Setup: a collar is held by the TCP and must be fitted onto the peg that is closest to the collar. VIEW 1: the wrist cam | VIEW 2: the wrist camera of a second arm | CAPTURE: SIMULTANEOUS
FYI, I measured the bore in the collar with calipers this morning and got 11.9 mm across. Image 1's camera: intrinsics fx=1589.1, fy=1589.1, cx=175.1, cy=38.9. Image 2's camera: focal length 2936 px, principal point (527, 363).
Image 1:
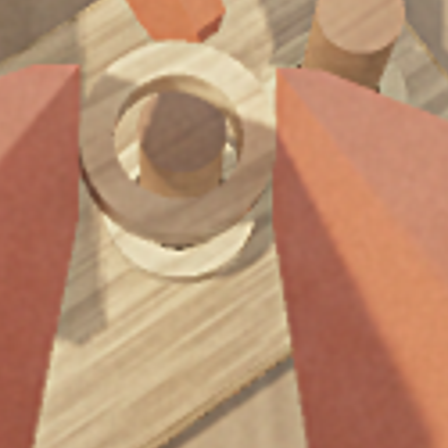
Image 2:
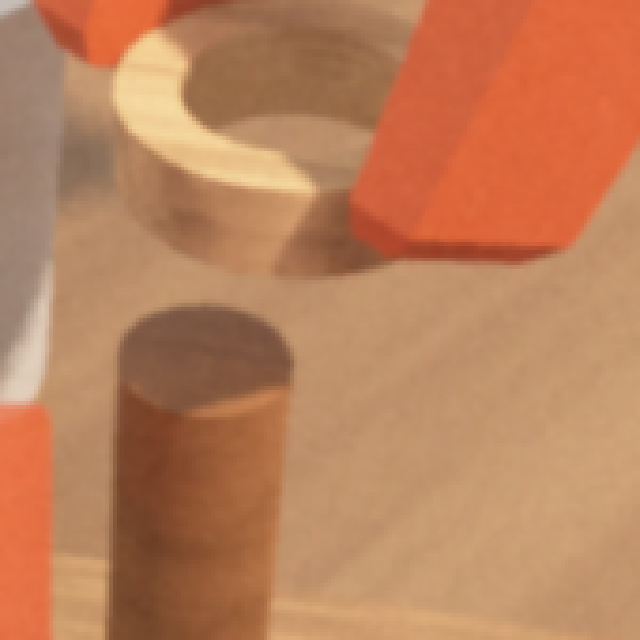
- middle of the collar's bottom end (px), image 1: (174, 151)
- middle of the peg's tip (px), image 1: (181, 128)
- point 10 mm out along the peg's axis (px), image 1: (182, 98)
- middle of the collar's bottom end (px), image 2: (295, 178)
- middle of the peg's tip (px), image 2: (205, 359)
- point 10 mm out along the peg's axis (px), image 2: (215, 204)
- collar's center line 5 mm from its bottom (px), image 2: (297, 93)
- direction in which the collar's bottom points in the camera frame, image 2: [-0.07, 0.80, 0.60]
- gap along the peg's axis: 9.6 mm
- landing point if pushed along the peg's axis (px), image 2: (283, 324)
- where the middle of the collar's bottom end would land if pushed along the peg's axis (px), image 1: (174, 177)
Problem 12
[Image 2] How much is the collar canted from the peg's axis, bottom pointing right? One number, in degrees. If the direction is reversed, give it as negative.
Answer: +2.8
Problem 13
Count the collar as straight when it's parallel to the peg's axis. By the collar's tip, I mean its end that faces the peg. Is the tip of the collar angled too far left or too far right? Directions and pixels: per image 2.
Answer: Too far right
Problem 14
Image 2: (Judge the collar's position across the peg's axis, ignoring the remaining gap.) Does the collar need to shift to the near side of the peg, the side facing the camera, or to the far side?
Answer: near
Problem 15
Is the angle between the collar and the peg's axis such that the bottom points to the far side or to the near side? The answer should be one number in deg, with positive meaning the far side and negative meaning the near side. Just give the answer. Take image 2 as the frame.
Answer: -2.6
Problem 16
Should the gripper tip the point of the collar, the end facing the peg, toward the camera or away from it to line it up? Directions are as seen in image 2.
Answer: Away from it
